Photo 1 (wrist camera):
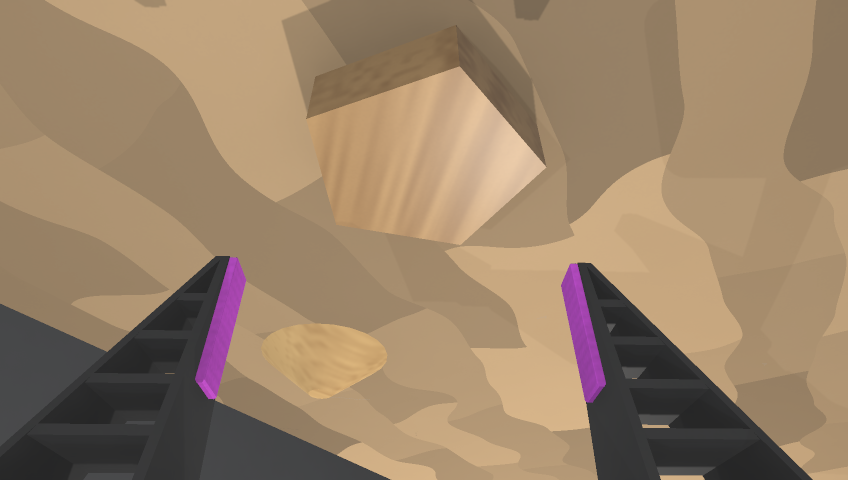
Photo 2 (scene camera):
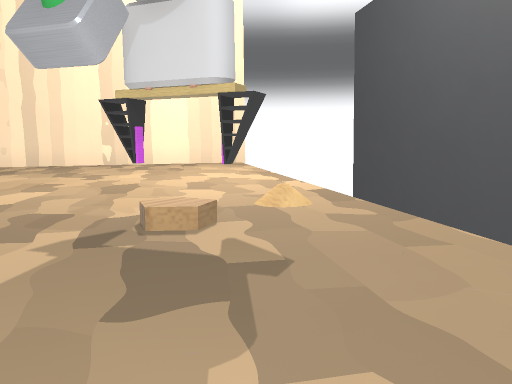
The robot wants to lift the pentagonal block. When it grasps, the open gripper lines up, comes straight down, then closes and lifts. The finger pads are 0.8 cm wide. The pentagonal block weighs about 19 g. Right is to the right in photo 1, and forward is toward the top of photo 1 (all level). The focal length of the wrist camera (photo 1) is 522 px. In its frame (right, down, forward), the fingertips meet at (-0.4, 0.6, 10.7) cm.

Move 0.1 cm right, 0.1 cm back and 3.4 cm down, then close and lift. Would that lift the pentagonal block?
Yes.

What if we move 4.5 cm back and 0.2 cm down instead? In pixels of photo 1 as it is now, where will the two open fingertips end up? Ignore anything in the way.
(288, 361) and (529, 364)

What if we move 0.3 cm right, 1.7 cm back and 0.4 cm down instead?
(277, 298) and (557, 302)

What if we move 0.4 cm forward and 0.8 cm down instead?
(246, 225) and (561, 232)
